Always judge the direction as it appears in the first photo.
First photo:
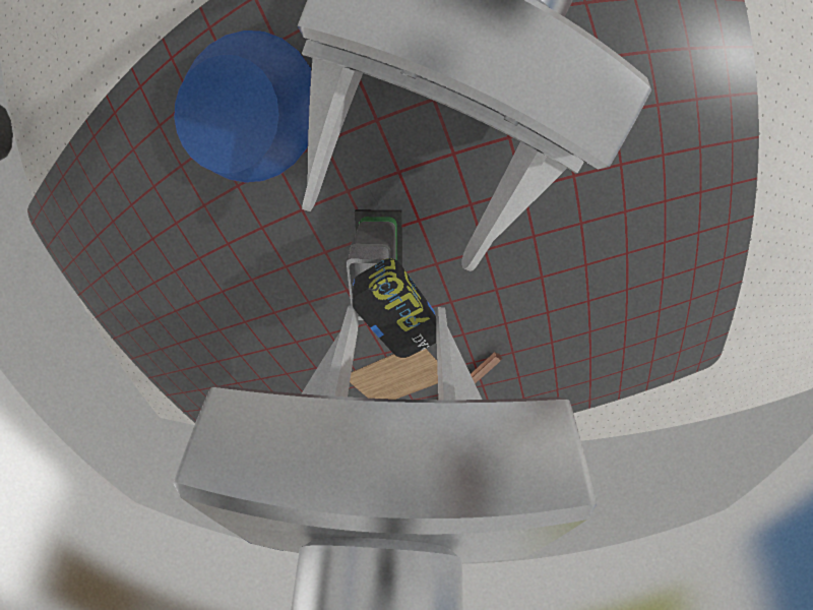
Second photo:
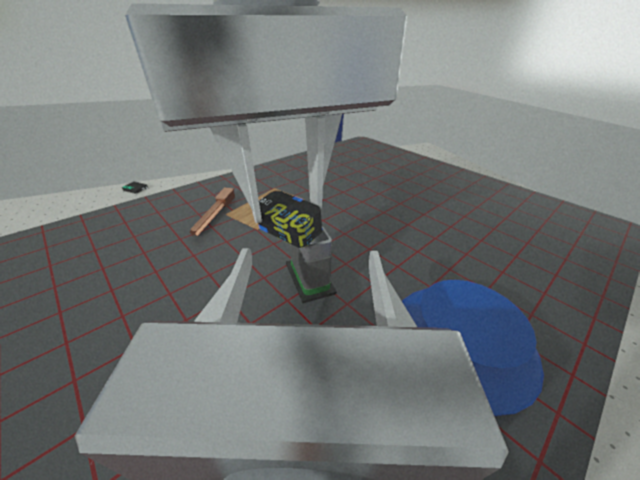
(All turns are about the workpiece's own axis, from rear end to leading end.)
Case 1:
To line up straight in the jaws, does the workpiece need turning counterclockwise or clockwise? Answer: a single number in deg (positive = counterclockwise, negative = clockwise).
-31.5

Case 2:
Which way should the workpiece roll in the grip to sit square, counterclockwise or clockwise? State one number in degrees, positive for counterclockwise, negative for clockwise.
-31.5
